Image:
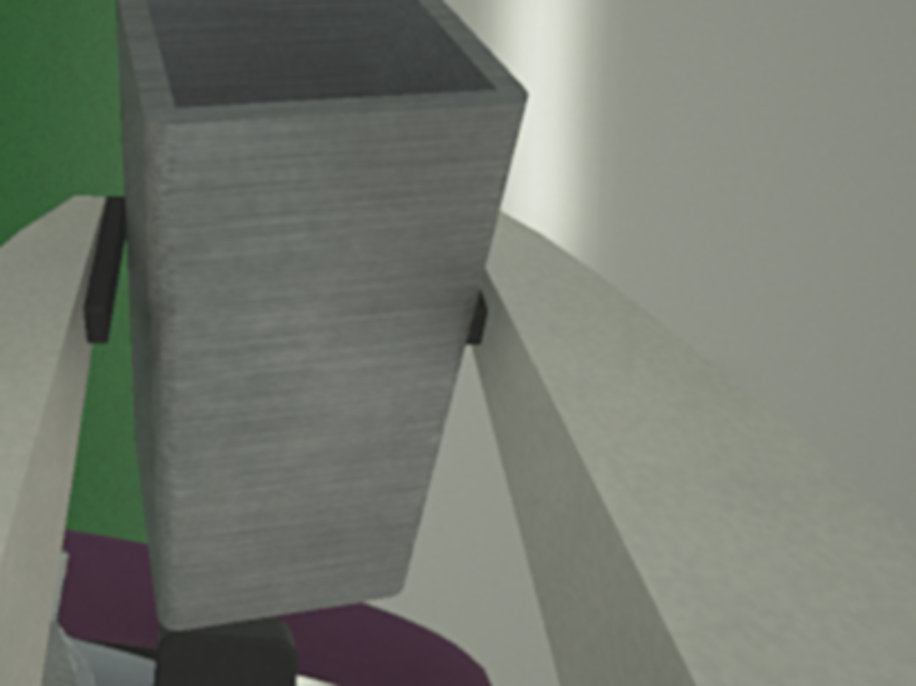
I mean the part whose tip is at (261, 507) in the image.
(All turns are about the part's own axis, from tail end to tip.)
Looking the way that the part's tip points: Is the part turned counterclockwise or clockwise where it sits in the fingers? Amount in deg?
10° counterclockwise

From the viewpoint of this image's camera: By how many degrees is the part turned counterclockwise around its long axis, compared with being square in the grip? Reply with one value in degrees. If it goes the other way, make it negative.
10

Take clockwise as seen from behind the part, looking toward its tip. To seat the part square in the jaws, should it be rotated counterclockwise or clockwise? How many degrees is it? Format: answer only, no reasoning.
10° clockwise

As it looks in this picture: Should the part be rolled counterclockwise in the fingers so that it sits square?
no

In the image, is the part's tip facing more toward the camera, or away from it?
away
